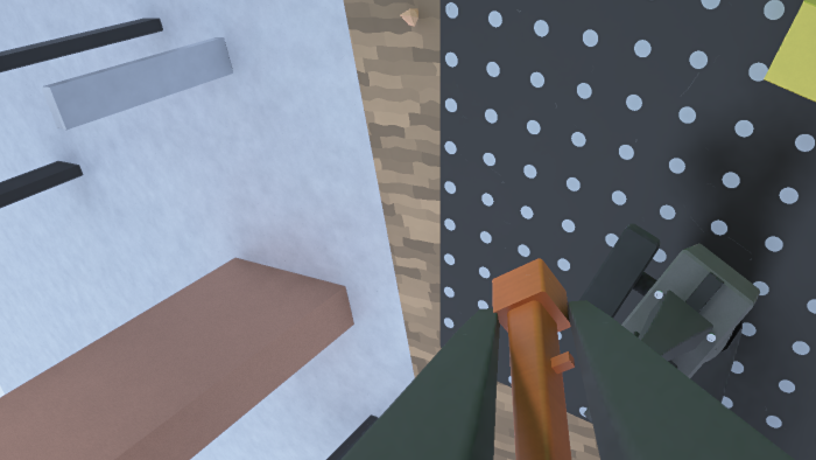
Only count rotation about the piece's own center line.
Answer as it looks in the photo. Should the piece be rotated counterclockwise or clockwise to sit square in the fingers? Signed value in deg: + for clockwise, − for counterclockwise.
+26
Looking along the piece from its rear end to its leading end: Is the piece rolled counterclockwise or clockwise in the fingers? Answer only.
counterclockwise
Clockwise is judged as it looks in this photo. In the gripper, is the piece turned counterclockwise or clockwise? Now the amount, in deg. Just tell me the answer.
counterclockwise, 26 degrees
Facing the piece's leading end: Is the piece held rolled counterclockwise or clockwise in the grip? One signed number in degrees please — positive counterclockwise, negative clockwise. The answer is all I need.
-26
